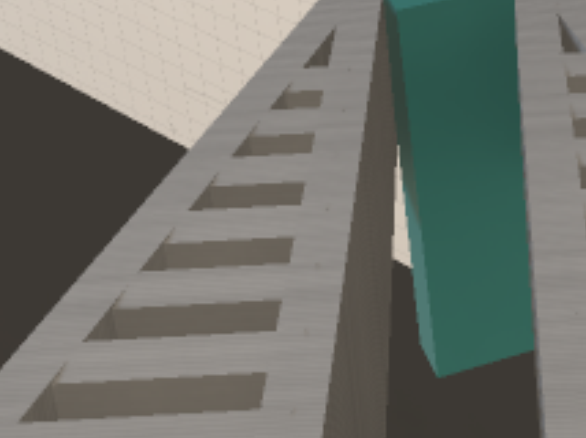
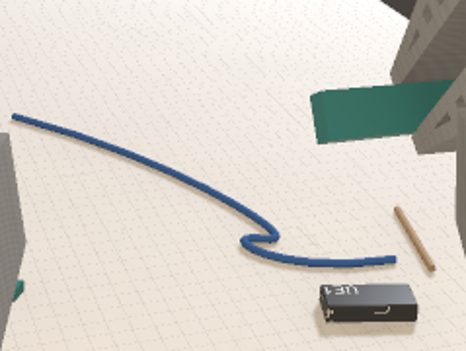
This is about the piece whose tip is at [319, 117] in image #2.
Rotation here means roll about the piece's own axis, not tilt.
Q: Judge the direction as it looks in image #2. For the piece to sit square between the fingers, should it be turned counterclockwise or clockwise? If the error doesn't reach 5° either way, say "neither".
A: Counterclockwise

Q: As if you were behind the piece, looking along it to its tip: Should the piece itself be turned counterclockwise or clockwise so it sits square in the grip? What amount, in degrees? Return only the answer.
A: 18.2° clockwise
